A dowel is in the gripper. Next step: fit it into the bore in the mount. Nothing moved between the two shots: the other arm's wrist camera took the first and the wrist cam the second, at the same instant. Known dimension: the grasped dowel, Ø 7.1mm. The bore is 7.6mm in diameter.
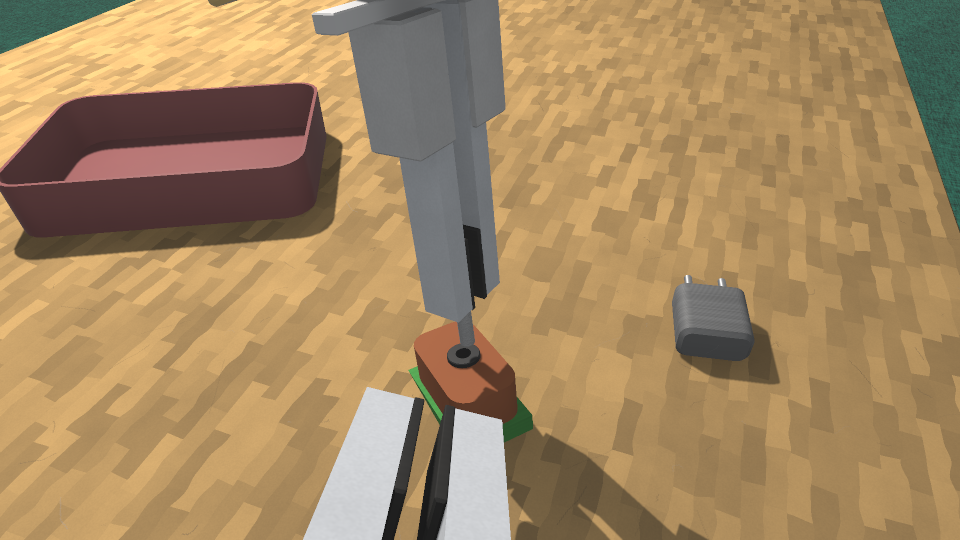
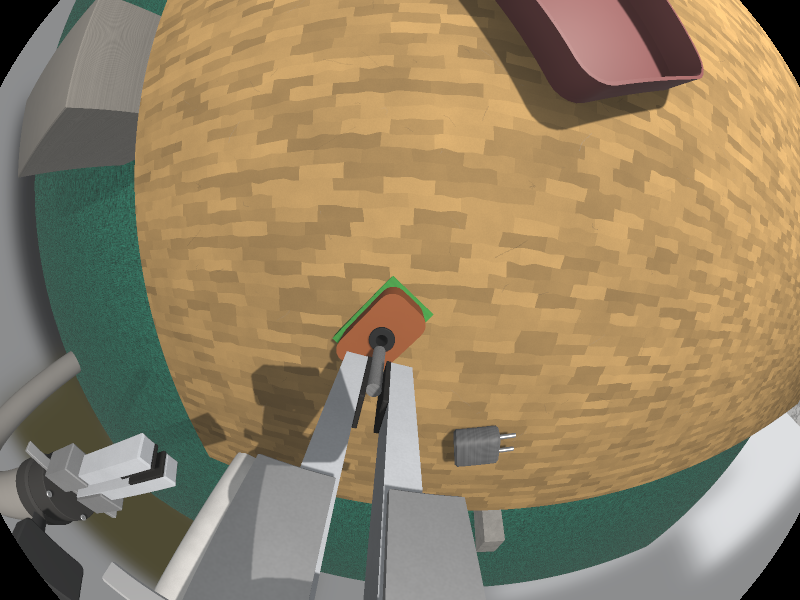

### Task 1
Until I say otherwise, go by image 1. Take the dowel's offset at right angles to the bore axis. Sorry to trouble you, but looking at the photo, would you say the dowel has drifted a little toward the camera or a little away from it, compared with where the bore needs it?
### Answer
toward

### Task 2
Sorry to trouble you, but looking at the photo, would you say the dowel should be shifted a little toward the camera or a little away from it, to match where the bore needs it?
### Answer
away

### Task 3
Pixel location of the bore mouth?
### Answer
[463, 353]

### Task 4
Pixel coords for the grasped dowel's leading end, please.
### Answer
[467, 341]

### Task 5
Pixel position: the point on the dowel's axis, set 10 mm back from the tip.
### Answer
[465, 324]

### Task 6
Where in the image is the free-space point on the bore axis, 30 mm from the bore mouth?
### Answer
[456, 302]

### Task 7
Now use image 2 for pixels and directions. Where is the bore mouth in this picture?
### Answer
[381, 340]

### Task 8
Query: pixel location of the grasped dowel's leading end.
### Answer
[379, 351]

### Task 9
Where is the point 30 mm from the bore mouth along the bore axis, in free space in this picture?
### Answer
[378, 362]

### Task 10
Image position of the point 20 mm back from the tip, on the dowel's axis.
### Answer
[377, 366]

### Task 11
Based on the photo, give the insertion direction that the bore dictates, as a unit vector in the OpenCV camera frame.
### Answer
[0.00, -0.24, 0.97]

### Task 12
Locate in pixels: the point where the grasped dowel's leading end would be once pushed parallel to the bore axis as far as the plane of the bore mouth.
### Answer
[380, 345]

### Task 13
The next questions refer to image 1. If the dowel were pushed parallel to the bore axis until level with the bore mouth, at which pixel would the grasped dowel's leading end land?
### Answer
[469, 355]
